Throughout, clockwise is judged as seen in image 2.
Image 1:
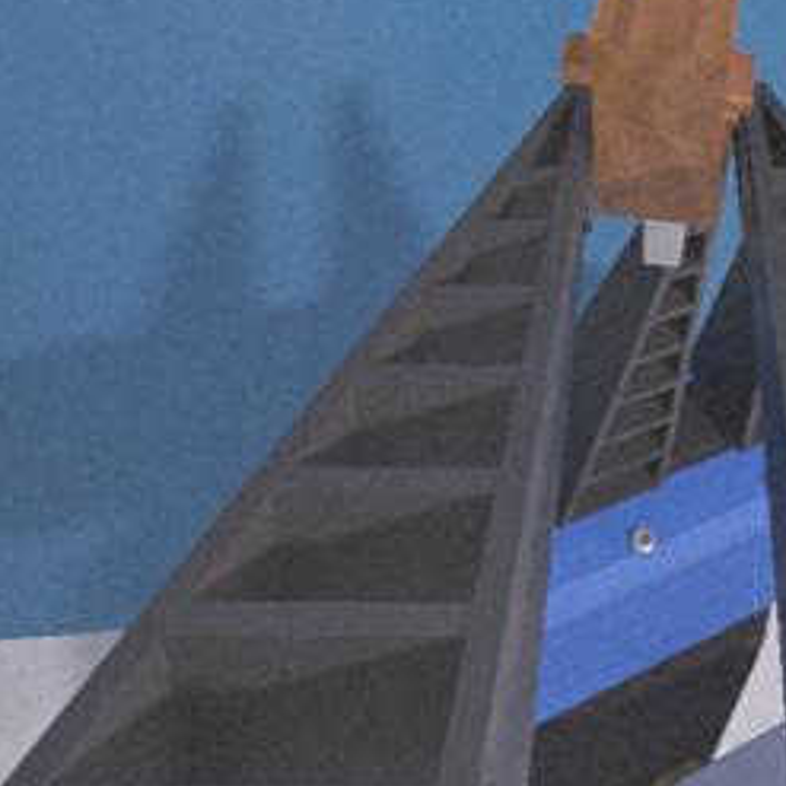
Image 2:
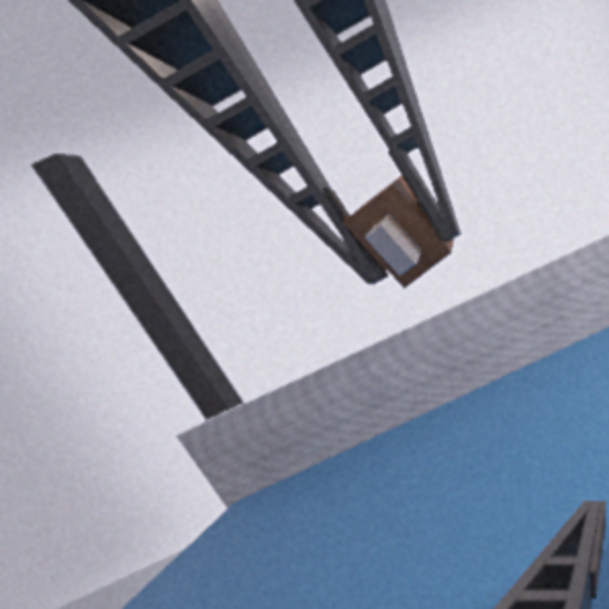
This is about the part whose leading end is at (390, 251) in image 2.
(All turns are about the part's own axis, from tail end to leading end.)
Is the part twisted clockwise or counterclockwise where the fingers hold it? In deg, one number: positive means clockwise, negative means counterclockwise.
-7
